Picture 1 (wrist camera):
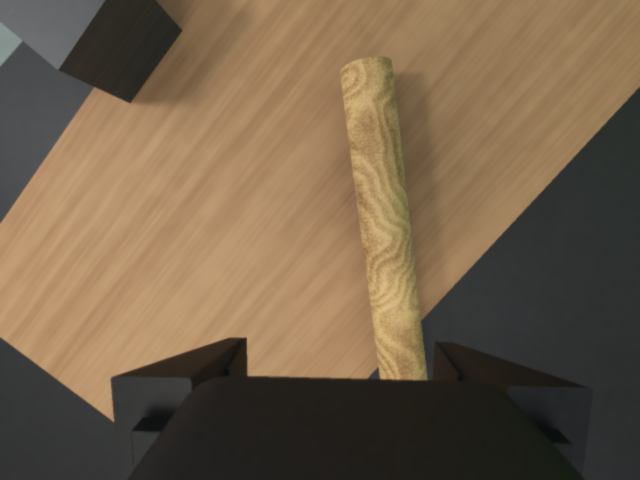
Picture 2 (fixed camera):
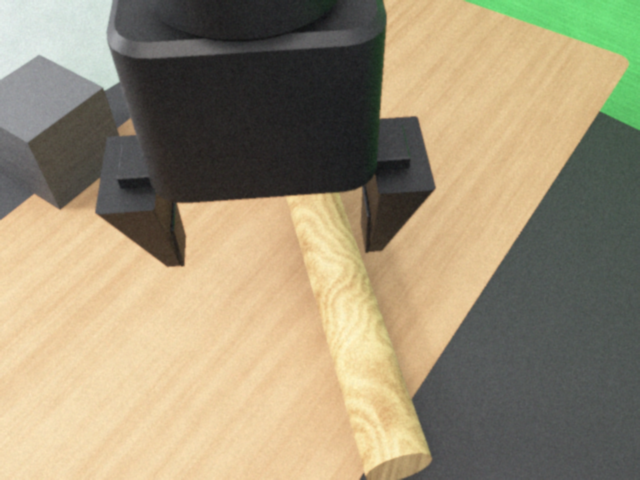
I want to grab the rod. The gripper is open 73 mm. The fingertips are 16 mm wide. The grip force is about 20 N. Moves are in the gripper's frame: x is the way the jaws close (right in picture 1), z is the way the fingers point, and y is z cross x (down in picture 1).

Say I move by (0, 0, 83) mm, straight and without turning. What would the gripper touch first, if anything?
The rod

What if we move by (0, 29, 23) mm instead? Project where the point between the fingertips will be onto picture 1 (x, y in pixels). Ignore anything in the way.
(337, 392)

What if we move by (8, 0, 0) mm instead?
(360, 358)
